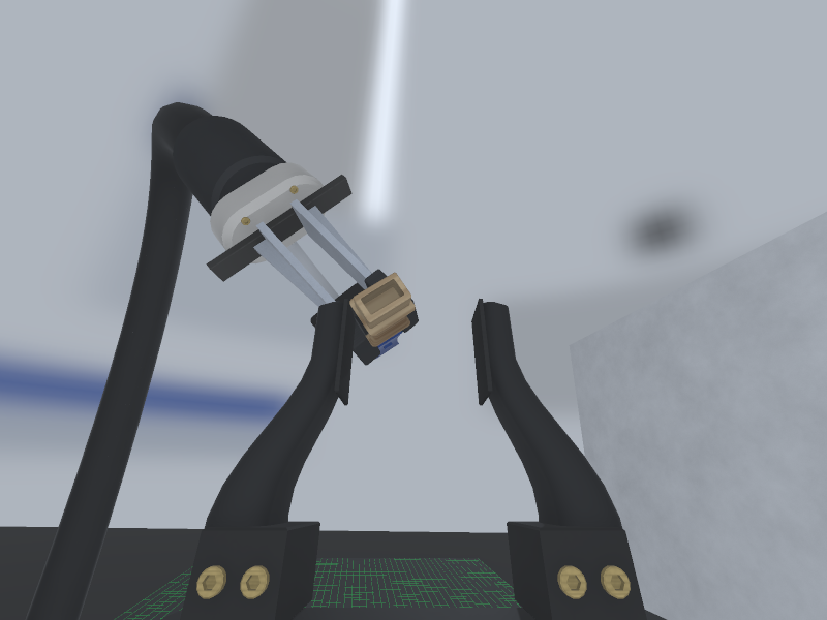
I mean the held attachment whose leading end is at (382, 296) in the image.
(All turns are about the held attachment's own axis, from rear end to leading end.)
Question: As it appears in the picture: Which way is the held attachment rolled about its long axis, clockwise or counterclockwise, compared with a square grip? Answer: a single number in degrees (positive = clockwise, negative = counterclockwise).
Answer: +7

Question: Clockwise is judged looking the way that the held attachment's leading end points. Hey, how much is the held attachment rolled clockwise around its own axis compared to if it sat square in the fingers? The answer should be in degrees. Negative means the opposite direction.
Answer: -7

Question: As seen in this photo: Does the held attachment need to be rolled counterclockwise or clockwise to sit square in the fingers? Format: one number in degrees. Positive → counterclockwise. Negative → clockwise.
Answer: +7
